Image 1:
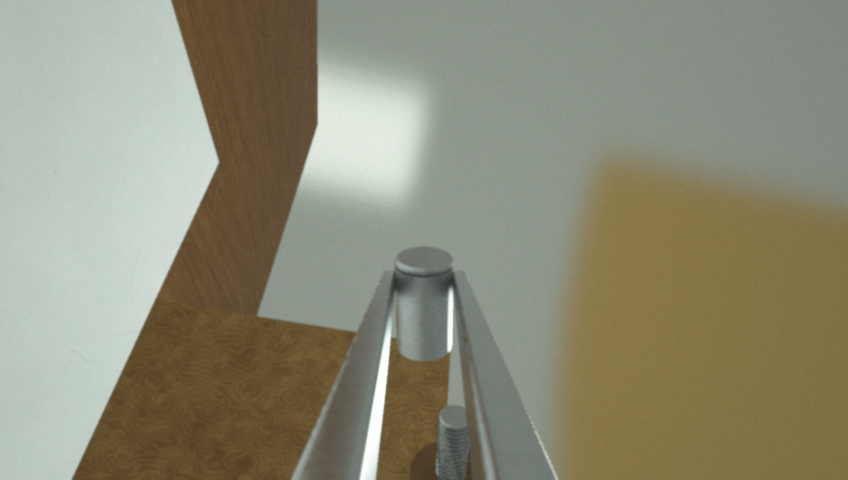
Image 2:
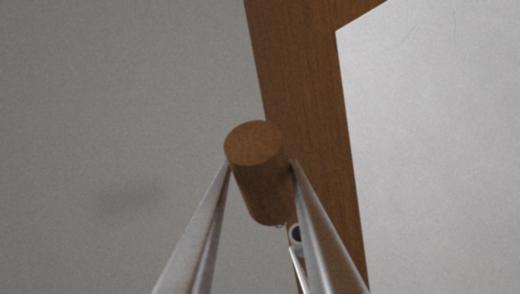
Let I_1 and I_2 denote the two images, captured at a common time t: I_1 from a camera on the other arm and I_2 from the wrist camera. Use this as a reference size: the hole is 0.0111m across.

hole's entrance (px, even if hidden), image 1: x=424, y=344
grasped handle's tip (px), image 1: x=455, y=415
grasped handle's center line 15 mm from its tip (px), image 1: x=452, y=452
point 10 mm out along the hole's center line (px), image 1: x=424, y=373
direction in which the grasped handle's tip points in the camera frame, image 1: [0.03, -0.93, -0.35]
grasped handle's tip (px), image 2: x=278, y=220
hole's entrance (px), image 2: x=299, y=233
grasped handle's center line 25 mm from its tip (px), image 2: x=271, y=200
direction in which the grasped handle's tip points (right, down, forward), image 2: [0.19, 0.63, 0.75]
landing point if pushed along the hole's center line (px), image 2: x=285, y=237
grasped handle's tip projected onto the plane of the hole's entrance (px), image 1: x=457, y=341
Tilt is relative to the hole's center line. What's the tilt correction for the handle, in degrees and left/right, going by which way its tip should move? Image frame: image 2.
2.0° right
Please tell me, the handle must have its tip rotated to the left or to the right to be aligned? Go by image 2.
To the right.
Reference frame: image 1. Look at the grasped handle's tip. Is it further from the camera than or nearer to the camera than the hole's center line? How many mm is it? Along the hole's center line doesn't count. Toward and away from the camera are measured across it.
2 mm further
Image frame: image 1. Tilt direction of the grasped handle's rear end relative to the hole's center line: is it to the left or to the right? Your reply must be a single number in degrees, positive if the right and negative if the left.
-1.9
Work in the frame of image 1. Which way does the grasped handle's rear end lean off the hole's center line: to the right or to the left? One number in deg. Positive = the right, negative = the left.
-1.9
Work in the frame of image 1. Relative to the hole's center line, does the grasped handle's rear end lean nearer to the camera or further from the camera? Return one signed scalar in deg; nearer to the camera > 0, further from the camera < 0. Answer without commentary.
0.8
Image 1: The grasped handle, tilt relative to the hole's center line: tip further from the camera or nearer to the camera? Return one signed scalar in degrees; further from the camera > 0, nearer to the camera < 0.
0.8
